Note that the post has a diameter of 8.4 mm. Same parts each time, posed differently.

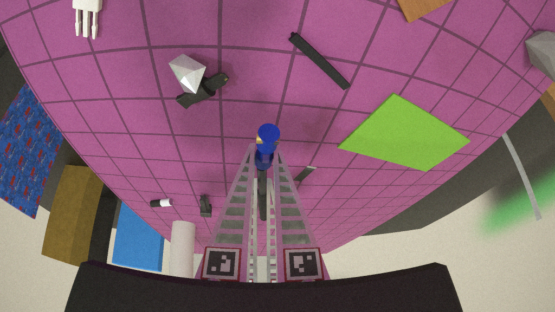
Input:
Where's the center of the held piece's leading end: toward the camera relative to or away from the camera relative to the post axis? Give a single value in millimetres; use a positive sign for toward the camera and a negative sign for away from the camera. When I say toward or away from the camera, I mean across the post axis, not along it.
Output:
+0.7
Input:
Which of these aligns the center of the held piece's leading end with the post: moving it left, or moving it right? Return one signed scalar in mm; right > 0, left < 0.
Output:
-1.2
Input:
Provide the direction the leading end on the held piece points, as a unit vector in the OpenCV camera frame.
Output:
[-0.13, 0.42, 0.90]

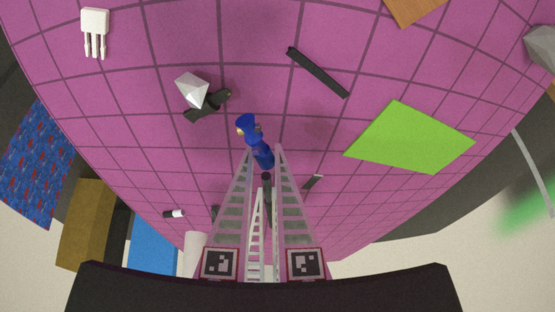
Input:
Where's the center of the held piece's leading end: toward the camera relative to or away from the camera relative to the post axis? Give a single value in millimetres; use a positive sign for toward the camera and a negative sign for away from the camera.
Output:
+1.0
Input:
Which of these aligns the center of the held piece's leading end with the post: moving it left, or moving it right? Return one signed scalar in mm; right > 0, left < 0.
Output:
-2.8
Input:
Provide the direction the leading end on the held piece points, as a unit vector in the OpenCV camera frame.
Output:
[0.31, 0.64, 0.70]

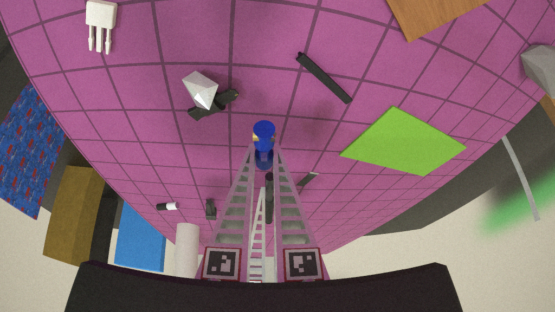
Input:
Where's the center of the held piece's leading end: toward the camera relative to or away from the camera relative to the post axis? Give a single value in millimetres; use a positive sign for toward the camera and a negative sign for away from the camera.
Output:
+0.2
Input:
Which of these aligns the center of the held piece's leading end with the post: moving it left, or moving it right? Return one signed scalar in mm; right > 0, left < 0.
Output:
+4.6
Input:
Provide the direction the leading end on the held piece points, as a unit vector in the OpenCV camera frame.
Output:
[-0.05, 0.49, 0.87]

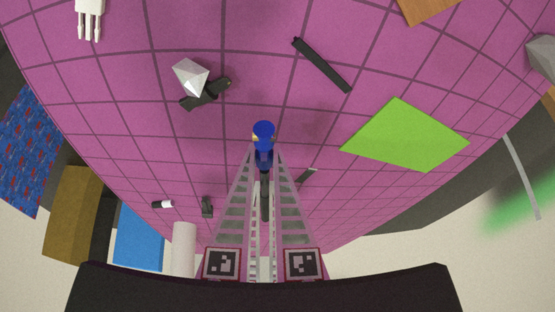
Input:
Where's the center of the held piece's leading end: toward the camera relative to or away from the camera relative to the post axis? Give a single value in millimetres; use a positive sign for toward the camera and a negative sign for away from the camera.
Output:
0.0
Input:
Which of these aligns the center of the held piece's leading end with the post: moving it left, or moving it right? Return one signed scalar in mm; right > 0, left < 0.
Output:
0.0
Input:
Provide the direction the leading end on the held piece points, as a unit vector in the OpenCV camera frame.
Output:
[-0.04, 0.49, 0.87]

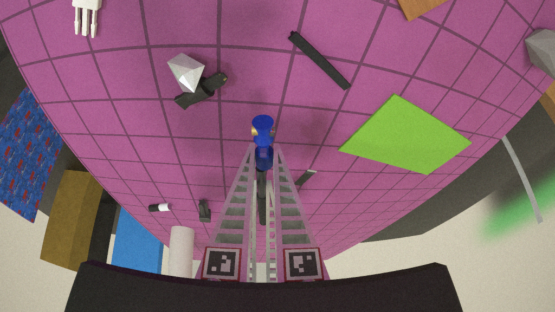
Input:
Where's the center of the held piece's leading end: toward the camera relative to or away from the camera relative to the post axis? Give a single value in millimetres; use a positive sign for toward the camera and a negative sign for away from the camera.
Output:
0.0
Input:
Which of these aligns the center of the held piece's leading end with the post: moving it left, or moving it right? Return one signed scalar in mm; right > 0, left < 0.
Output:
-2.8
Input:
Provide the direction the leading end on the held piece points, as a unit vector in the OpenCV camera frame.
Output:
[-0.02, 0.60, 0.80]

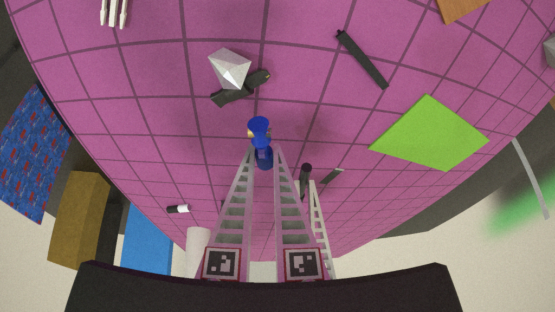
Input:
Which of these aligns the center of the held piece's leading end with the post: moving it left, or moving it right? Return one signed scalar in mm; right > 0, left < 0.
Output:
+30.7
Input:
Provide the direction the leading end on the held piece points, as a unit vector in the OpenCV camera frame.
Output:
[0.06, 0.57, 0.82]

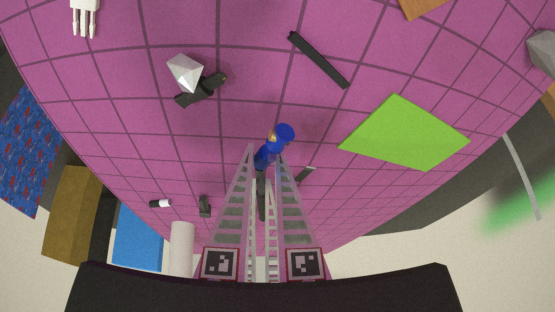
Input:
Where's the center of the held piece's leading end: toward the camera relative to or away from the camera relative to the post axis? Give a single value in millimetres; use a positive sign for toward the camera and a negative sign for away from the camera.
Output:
0.0
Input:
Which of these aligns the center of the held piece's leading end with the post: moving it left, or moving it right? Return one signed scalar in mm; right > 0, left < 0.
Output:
-0.1
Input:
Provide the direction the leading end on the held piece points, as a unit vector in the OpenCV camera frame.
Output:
[-0.41, 0.44, 0.80]

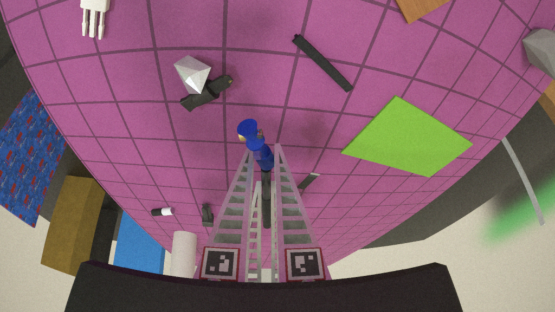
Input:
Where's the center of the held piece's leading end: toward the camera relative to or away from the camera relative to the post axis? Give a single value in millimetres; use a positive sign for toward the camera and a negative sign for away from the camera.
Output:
+0.2
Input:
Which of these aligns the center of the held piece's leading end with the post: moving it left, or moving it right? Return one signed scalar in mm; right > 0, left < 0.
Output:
-1.4
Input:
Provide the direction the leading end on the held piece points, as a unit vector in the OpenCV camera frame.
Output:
[0.26, 0.52, 0.81]
